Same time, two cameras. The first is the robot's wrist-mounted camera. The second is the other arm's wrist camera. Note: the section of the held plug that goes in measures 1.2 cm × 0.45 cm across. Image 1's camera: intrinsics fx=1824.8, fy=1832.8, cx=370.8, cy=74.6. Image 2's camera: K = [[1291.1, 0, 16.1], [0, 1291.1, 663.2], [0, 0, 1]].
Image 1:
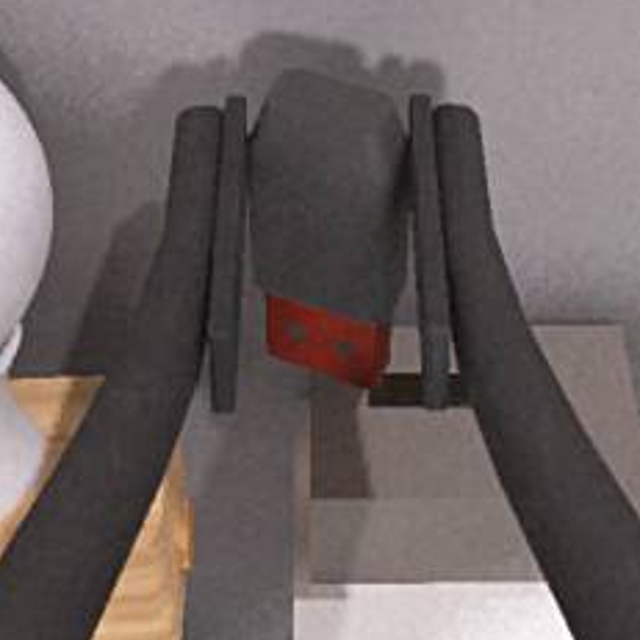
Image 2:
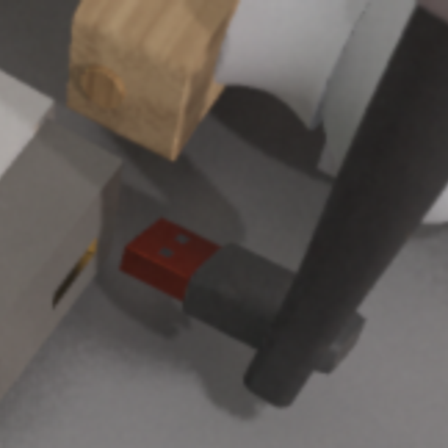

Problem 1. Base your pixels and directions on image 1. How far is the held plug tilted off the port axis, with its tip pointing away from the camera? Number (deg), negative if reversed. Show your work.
If it were straight, the held plug would be seen about 43° from end-on
It's seen about 37° from end-on
Its back end leans 43 - 37 = 6° toward the camera, so its tip points away from the camera
So: 6
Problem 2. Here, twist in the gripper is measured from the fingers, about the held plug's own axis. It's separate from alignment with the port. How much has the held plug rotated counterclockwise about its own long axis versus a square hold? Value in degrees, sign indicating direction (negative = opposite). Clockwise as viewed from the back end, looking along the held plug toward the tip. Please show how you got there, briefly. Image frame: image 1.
Across its tip, its midline runs from (274, 339) to (383, 376)
Square in the fingers, that would run from (269, 358) to (387, 357)
So it's rolled about 23° clockwise
So: -23
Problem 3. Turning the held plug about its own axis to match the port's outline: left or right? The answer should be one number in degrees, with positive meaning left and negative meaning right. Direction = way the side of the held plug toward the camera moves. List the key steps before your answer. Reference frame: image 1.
Across its tip, its midline runs from (274, 339) to (383, 376)
Matched to the port, that would run from (269, 358) to (387, 357)
So it's rolled about 23° left
So: -23
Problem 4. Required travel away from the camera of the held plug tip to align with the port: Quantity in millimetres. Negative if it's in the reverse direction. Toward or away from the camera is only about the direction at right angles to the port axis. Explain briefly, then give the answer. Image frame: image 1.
Image 1: tip at (328, 358), port at (425, 390)
Image 2: tip at (139, 242), port at (74, 273)
Let g be the gap along the axis, d the offset away from image 1's camera, and s the offset to the right in image 1
s ≈ -10.1 mm
In image 1 it looks 2.7 mm out along the axis: 0.67 g + 0.74 d + 0.03 s = 2.7
In image 2 it looks 6.7 mm out along the axis: 0.96 g + 0.22 d - 0.14 s = 6.7
Solving: g = 5.8 mm, d = -1.2 mm
So: 1.2
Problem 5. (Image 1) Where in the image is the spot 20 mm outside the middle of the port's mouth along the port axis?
(431, 250)
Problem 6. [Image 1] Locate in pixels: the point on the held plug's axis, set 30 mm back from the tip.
(329, 155)
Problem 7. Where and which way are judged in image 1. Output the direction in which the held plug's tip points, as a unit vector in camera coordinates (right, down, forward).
[-0.02, 0.72, 0.69]
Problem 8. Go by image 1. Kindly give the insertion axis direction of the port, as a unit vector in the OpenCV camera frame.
[-0.01, 0.79, 0.62]
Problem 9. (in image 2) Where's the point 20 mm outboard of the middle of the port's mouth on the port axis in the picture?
(183, 337)
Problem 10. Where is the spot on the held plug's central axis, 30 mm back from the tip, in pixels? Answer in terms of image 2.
(307, 326)
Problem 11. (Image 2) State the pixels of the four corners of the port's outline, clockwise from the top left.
(96, 236), (94, 254), (52, 310), (53, 293)
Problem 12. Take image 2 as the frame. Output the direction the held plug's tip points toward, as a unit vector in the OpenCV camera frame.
[-0.83, -0.51, 0.25]
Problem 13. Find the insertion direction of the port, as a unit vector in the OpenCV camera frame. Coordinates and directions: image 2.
[-0.83, -0.53, 0.15]
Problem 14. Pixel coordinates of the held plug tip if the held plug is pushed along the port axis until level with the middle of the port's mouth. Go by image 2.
(109, 225)
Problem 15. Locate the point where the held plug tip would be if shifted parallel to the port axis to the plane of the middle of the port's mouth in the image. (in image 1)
(328, 395)
